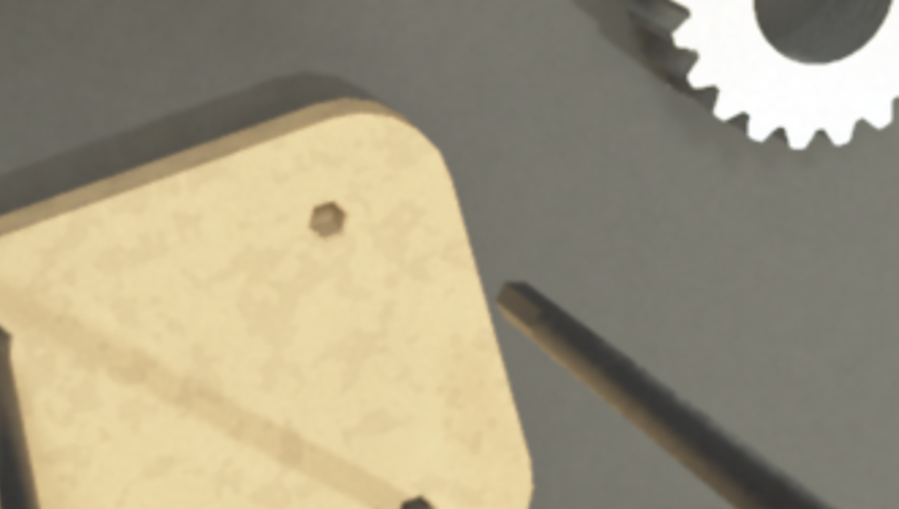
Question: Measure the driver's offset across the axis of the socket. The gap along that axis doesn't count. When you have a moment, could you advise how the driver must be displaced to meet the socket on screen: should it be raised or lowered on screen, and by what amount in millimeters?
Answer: Lowered, 5.9 mm

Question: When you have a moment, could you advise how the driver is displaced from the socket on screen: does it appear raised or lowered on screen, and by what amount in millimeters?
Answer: Raised, 5.9 mm

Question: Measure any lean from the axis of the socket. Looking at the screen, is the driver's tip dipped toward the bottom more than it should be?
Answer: Yes

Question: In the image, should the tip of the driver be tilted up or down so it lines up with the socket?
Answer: up

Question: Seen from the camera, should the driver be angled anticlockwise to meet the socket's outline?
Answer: Yes

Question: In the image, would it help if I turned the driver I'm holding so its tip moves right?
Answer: No

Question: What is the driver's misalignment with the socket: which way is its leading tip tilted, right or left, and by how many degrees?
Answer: Right, 3 degrees

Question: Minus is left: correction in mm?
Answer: -6.9 mm
